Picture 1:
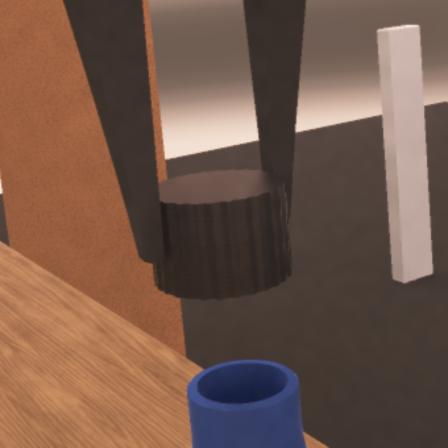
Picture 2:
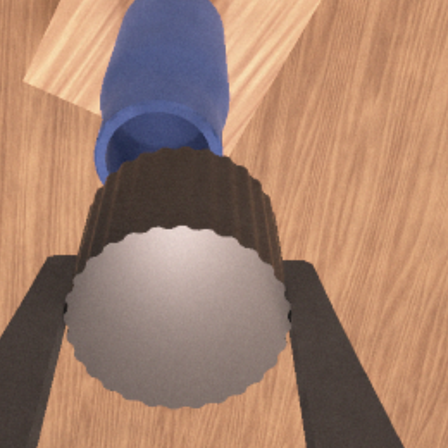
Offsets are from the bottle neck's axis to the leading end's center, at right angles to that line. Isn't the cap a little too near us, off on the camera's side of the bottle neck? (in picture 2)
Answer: Yes

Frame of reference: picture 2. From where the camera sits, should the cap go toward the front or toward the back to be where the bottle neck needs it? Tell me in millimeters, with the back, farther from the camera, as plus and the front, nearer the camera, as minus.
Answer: +6.8 mm

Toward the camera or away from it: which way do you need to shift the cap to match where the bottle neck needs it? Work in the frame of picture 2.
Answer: Away

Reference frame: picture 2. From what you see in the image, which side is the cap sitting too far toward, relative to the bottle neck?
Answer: The right
